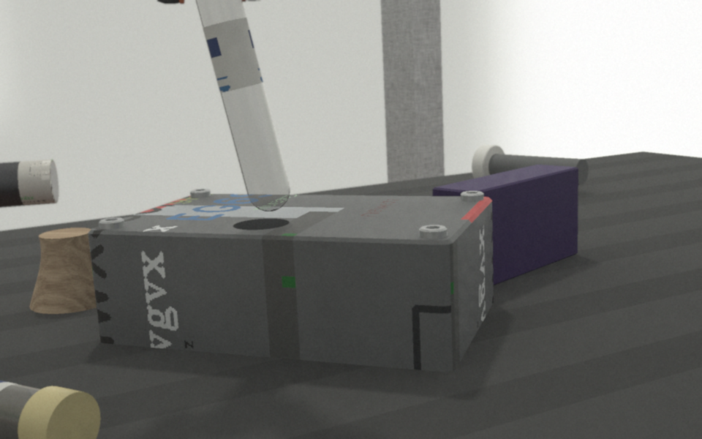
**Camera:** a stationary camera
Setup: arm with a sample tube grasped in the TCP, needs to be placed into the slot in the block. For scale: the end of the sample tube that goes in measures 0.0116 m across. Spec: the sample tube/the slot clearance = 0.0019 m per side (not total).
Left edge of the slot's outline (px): (232, 225)
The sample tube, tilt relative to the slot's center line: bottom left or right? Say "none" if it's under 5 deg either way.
Right
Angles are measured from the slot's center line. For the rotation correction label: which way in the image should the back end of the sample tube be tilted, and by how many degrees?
Right, 11°
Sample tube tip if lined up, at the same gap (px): (260, 211)
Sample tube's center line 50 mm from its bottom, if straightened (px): (261, 22)
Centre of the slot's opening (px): (261, 224)
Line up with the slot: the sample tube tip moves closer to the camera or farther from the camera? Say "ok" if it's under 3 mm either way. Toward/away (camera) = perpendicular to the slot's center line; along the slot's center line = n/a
ok
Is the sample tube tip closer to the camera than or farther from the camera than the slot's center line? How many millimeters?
Farther, 0.7 mm
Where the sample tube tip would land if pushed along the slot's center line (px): (274, 222)
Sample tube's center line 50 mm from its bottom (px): (225, 26)
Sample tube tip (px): (273, 210)
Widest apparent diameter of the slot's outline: 57 px
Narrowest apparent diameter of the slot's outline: 11 px
